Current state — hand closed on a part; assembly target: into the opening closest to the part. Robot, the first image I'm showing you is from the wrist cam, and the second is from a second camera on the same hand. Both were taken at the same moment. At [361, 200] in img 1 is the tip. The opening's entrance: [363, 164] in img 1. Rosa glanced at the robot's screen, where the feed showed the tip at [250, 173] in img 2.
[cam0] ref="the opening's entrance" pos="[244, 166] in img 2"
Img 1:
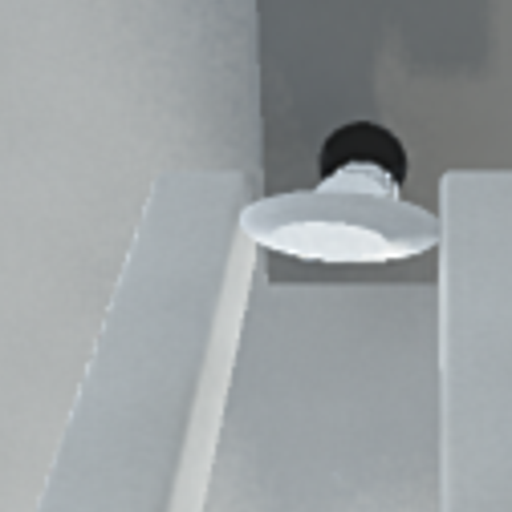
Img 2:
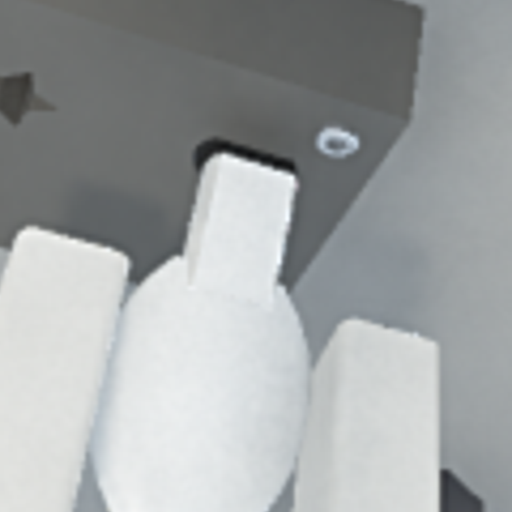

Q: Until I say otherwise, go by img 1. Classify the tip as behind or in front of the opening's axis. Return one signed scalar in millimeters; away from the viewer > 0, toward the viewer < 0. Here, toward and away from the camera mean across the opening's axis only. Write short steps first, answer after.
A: Img 1: tip at [361, 200], opening at [363, 164]
Img 2: tip at [250, 173], opening at [244, 166]
Let g be the gap along the axis, d the offset away from img 1's camera, and s the offset to the right in img 1
s ≈ 0.7 mm
In img 1 it looks 4.2 mm out along the axis: 0.27 g + 0.96 d - 0.01 s = 4.2
In img 2 it looks 0.6 mm out along the axis: 0.84 g - 0.5 d - 0.21 s = 0.6
Solving: g = 3.0 mm, d = 3.5 mm
Answer: 3.5
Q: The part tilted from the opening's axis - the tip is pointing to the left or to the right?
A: right
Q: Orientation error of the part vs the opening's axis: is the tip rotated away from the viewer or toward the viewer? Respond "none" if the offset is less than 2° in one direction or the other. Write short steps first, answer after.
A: If it were straight, the part would be seen about 17° from end-on
It's seen about 8° from end-on
Its back end leans 17 - 8 = 9° toward the viewer, so its tip points away from the viewer
Answer: away
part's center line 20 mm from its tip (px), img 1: [344, 221]
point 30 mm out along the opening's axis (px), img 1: [344, 243]
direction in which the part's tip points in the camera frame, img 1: [0.03, -0.11, 0.99]
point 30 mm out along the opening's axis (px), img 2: [186, 445]
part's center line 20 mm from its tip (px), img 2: [208, 371]
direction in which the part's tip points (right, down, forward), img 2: [0.13, -0.88, 0.46]
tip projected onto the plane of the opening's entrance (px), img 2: [256, 148]
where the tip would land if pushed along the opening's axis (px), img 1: [362, 193]
